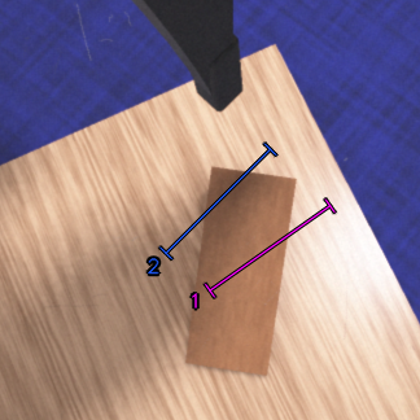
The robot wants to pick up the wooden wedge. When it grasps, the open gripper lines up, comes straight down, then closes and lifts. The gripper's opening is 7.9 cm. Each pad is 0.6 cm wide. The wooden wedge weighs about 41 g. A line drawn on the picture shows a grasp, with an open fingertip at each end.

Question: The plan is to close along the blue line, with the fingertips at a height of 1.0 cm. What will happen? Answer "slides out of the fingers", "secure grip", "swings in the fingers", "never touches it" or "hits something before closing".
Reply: slides out of the fingers
